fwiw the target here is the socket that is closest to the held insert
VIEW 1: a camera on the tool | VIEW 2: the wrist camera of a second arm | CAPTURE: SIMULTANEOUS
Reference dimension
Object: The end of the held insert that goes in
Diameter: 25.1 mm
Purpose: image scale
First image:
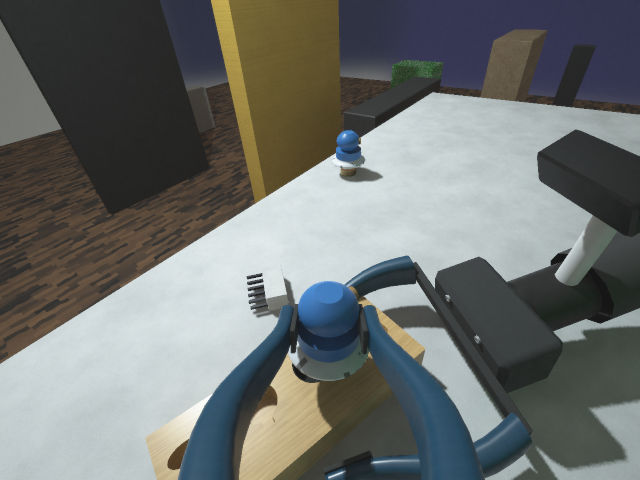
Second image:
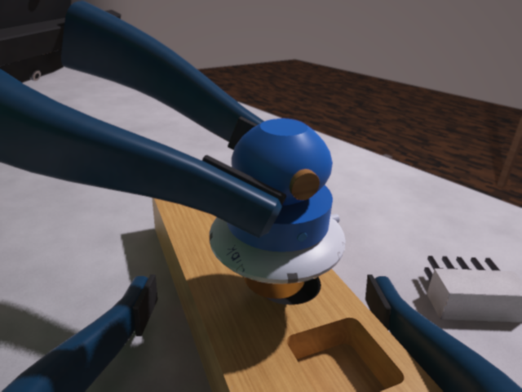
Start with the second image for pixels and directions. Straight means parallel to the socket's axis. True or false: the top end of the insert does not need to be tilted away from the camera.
False
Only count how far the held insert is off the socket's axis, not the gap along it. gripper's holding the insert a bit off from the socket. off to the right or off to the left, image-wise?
to the left
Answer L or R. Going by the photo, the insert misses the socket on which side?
L
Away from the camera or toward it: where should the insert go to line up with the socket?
Away from it
